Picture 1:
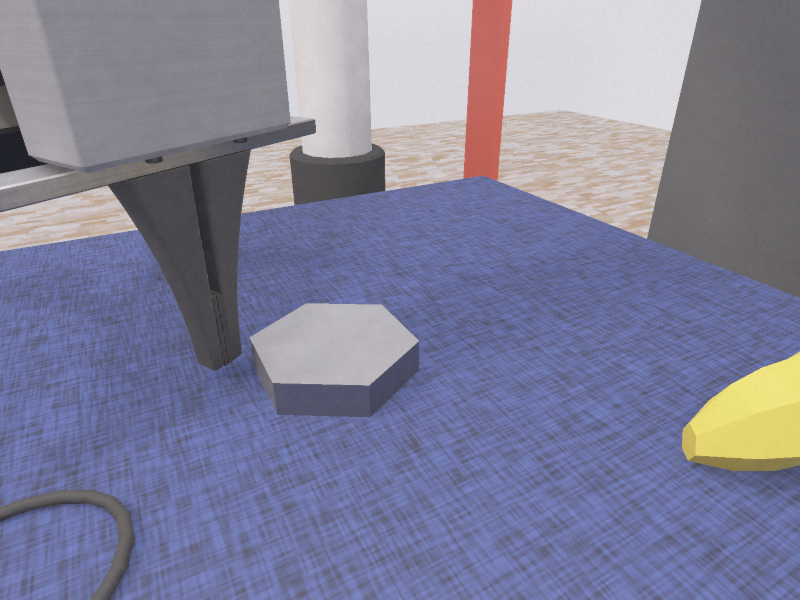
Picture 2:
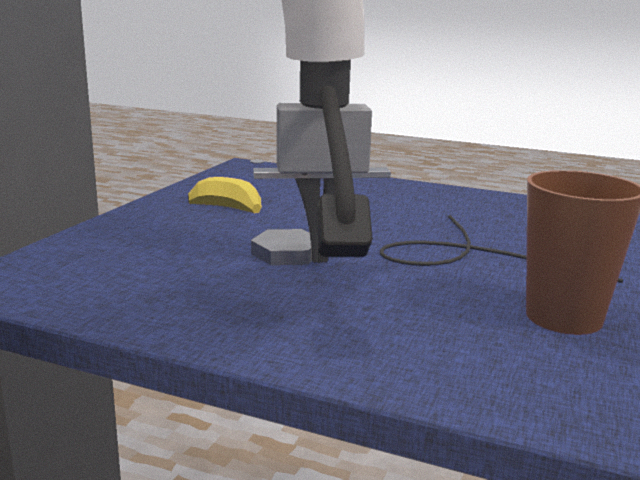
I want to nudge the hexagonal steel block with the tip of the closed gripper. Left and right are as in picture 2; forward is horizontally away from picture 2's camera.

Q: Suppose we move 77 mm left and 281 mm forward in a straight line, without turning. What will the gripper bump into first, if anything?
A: The hexagonal steel block
